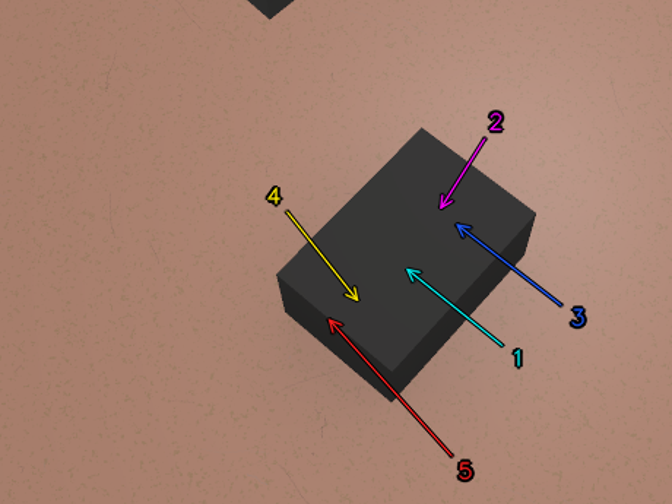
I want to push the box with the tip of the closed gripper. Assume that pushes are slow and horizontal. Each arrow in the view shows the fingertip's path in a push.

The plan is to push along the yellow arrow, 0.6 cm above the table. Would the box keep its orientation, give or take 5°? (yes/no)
no
